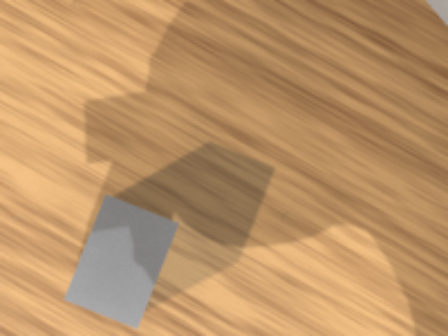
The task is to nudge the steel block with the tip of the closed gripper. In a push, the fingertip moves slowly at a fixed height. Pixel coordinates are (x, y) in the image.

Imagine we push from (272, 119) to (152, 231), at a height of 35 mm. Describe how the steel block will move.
It slides along with almost no turn.
